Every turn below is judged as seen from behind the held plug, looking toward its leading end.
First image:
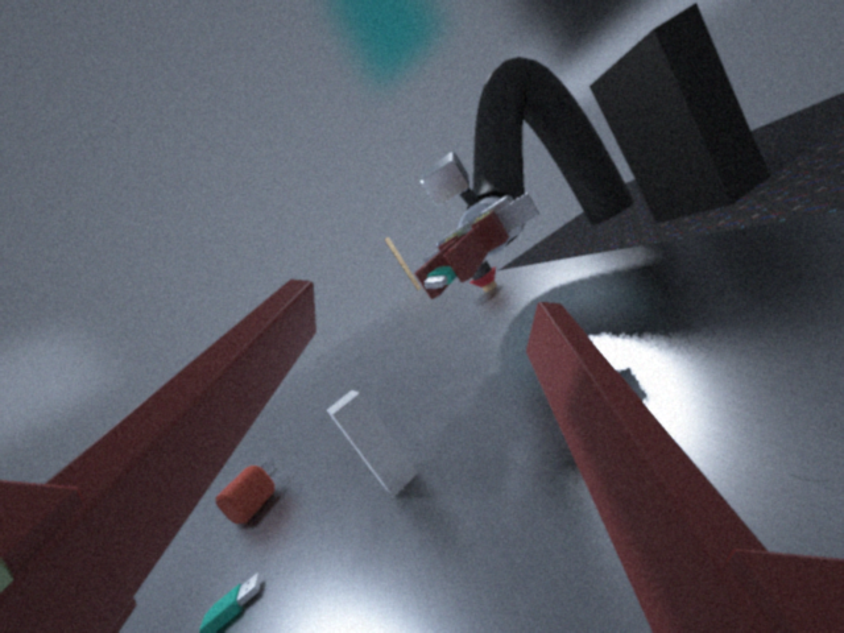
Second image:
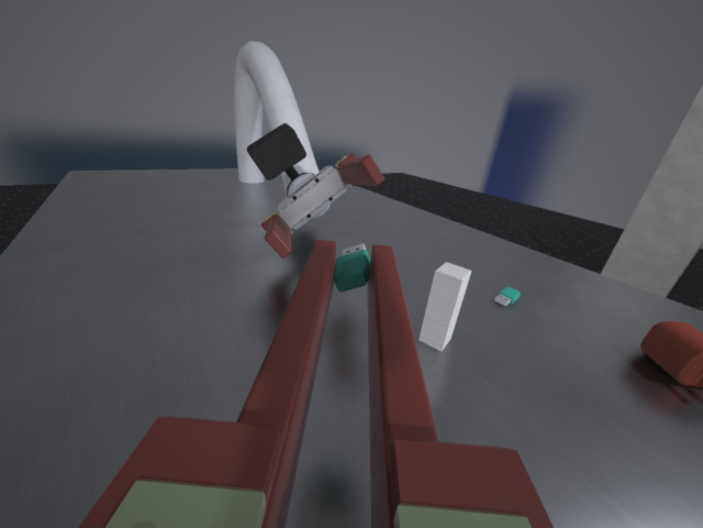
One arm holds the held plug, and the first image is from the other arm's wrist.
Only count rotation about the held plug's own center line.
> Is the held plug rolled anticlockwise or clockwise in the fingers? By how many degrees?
anticlockwise, 24.3 deg
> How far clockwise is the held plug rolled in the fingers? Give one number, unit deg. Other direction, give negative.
-24.3
